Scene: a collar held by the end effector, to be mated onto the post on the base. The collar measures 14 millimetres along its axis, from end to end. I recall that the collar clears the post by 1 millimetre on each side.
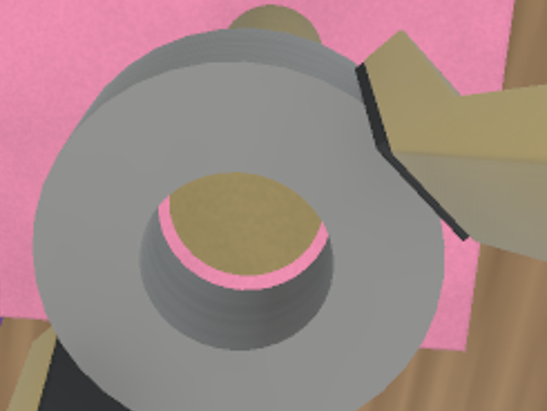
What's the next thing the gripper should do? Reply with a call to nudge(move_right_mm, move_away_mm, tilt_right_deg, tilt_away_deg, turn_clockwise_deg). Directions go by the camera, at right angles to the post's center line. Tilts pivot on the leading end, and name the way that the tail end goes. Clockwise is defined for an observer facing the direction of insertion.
nudge(0.0, 0.0, 0, 0, 0)
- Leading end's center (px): [245, 210]
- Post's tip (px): [246, 205]
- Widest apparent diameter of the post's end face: 155 px
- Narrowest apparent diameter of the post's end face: 143 px
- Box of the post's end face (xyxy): [169, 131, 323, 275]
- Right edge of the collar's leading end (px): [427, 242]
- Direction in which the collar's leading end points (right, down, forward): [0.08, -0.39, 0.92]
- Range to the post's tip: 12.6 cm
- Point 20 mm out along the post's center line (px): [232, 283]
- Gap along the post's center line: 1.7 mm
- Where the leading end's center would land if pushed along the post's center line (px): [246, 205]
